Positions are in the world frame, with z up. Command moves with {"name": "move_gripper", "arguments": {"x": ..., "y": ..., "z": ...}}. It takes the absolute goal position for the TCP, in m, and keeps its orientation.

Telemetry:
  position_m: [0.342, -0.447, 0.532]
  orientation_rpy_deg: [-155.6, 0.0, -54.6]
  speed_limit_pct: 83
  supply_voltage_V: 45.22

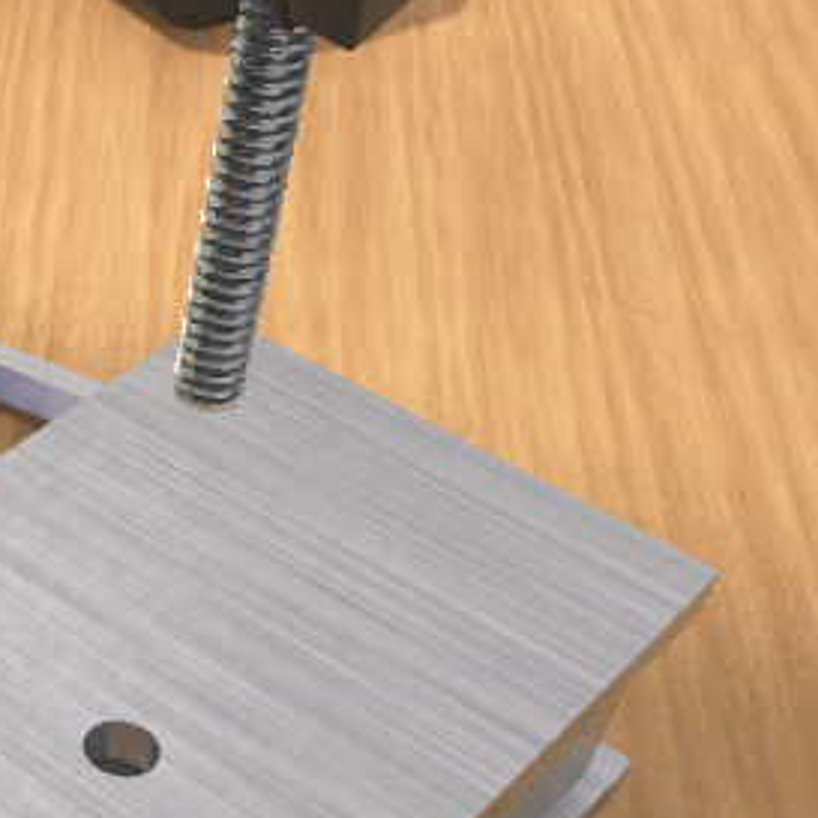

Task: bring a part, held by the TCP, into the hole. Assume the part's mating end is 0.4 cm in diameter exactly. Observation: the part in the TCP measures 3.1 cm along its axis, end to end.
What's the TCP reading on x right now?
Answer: 0.342 m
